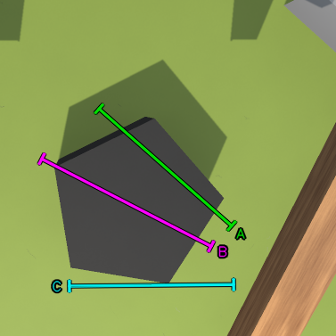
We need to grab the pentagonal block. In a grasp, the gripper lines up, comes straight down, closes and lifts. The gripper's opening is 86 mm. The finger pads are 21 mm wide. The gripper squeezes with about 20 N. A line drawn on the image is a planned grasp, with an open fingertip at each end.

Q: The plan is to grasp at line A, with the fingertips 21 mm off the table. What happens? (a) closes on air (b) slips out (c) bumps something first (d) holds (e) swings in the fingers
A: d
